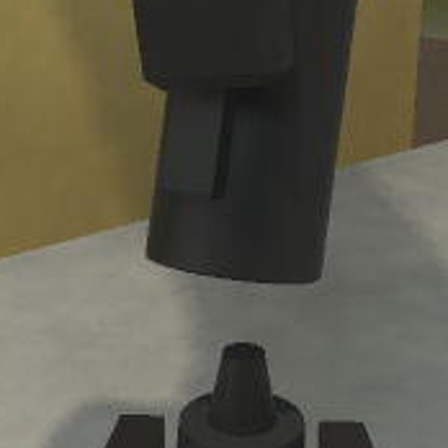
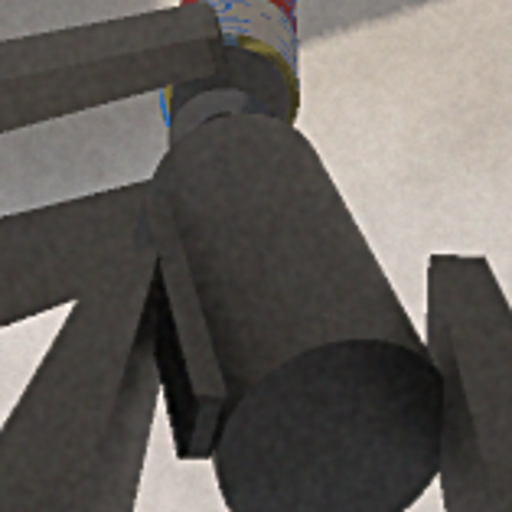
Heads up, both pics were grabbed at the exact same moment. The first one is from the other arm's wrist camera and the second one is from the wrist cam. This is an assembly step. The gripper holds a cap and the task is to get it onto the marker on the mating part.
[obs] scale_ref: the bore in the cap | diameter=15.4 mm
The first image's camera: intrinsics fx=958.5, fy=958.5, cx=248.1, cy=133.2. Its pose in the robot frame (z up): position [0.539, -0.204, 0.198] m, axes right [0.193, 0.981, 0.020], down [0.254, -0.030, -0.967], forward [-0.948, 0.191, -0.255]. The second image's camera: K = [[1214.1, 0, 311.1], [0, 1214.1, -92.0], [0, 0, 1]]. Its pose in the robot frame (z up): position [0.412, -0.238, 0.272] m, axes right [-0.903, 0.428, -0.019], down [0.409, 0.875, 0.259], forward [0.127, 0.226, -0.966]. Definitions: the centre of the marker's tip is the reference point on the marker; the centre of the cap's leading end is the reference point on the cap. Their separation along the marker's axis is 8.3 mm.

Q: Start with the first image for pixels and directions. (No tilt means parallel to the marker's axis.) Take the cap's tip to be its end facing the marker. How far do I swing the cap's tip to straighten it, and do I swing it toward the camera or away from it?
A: 13°, away from the camera
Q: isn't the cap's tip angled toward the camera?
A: yes
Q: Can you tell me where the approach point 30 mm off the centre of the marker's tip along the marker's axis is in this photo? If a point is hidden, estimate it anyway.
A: (252, 64)
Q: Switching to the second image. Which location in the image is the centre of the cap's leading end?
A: (236, 194)
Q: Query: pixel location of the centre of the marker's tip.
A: (222, 173)
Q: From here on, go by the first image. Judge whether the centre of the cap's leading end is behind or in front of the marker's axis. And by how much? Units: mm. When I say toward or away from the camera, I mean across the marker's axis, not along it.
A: 2 mm behind
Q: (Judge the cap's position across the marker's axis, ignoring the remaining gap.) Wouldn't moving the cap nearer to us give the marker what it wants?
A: Yes
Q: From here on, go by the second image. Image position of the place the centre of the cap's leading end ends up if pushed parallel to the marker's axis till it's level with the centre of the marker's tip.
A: (239, 157)
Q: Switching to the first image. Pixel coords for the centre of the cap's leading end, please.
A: (232, 267)
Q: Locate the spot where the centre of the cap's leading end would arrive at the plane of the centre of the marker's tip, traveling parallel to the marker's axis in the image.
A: (230, 341)
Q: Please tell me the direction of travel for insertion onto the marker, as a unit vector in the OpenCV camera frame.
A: [-0.03, 0.98, 0.21]
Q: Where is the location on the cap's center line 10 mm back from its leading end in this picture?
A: (245, 172)
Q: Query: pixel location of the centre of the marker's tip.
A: (243, 351)
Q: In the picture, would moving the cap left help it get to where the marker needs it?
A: No
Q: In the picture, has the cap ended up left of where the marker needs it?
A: Yes
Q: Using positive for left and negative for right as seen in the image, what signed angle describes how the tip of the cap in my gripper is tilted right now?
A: 6°
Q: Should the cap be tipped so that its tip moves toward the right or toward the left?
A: Its tip should move toward the right.
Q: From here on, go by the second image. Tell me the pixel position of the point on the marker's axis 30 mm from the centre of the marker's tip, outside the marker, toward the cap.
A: (206, 336)
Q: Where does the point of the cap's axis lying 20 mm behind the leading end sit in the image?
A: (283, 310)
